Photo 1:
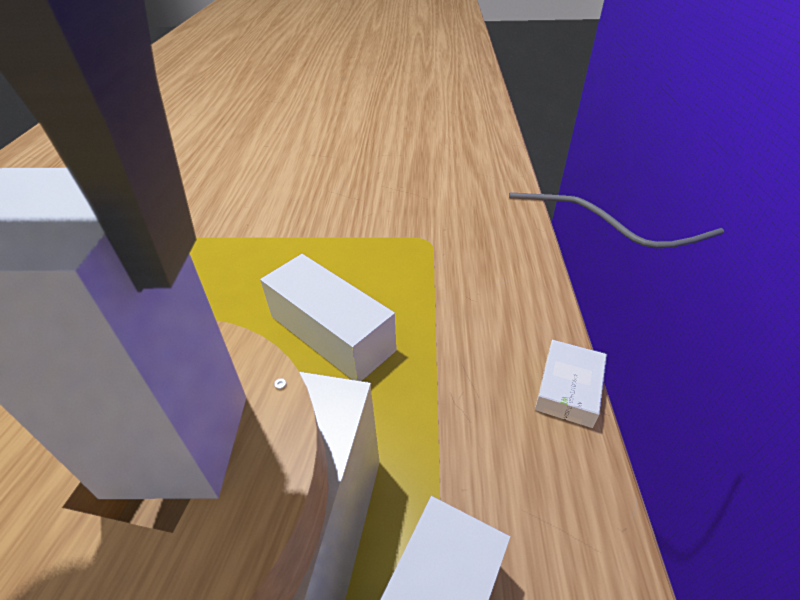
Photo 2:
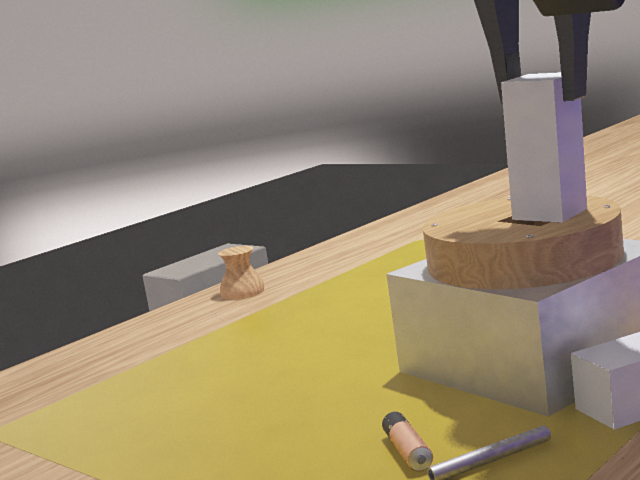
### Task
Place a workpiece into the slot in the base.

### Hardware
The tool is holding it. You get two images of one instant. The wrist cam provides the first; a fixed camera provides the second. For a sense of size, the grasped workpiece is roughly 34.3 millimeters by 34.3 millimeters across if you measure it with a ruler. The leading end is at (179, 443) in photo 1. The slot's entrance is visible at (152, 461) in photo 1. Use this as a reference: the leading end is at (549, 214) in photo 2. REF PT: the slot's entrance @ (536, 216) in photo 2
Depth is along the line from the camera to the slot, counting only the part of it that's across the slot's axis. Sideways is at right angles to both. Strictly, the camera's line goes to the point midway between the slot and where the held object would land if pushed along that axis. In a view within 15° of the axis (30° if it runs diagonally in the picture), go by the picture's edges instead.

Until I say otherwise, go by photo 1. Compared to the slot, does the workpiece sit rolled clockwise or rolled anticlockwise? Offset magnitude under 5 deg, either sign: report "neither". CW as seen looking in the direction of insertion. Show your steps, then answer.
Across its leading end, its midline runs from (124, 444) to (233, 443)
Matched to the slot, that would run from (130, 433) to (229, 454)
So it's rolled about 12° anticlockwise
Answer: Anticlockwise
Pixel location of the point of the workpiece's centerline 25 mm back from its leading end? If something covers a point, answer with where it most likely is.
(149, 398)
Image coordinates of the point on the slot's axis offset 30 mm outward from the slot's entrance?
(108, 406)
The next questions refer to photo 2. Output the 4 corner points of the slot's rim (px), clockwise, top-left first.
(496, 221), (532, 208), (577, 212), (540, 226)
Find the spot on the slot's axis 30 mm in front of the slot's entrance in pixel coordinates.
(532, 170)
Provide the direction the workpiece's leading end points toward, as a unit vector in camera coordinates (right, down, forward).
[0.13, 0.96, 0.25]
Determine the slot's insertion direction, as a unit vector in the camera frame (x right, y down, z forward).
[0.14, 0.96, 0.23]
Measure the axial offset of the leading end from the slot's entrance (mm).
0.6
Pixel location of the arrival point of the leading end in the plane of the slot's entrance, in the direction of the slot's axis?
(549, 215)
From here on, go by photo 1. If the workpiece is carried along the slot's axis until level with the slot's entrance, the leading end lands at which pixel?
(179, 444)
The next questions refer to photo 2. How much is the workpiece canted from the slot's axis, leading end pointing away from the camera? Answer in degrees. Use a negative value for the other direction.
1
